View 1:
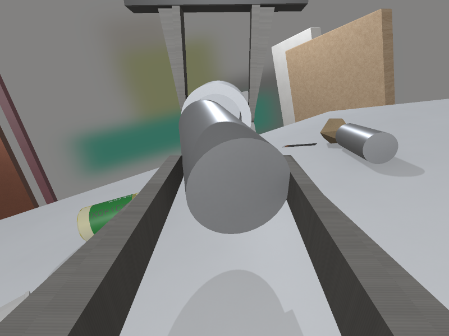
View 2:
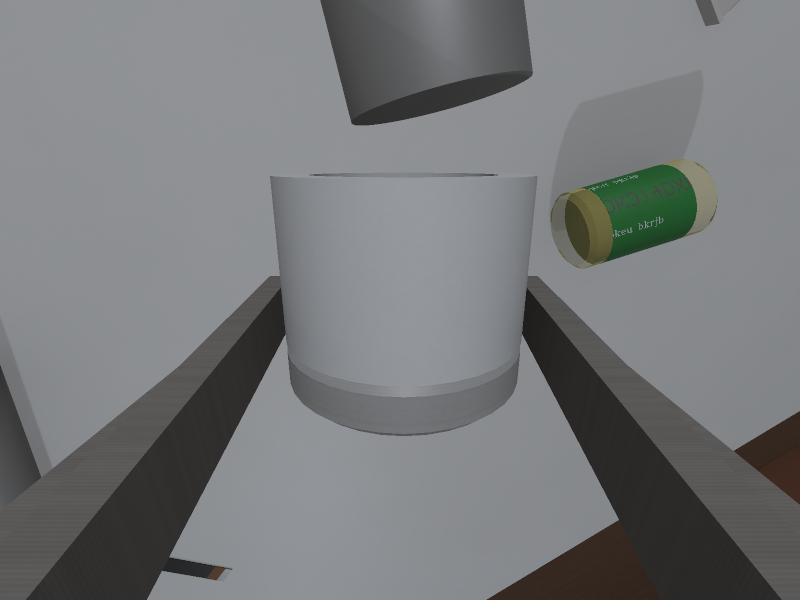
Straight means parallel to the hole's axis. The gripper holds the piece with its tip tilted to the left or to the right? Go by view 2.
The tip is tilted to the right.
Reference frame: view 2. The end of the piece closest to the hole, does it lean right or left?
It leans right.
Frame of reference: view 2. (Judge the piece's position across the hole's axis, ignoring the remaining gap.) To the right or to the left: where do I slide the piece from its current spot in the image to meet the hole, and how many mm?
To the left, 6.1 mm
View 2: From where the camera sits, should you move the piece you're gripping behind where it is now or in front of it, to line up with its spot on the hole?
In front
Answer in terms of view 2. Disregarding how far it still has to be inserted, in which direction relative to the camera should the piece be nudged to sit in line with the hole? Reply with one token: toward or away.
toward
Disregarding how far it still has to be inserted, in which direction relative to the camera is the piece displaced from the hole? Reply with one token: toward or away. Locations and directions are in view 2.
away
